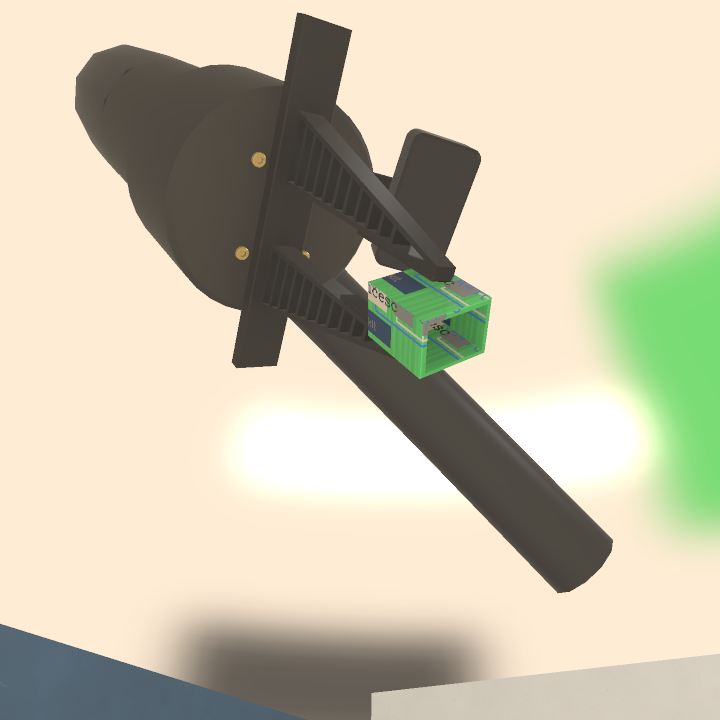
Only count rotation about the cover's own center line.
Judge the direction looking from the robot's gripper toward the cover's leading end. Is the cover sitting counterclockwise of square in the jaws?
no
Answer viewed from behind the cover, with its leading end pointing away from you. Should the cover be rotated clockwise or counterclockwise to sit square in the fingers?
counterclockwise
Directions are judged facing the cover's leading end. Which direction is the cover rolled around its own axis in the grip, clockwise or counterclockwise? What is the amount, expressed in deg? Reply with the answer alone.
counterclockwise, 18°
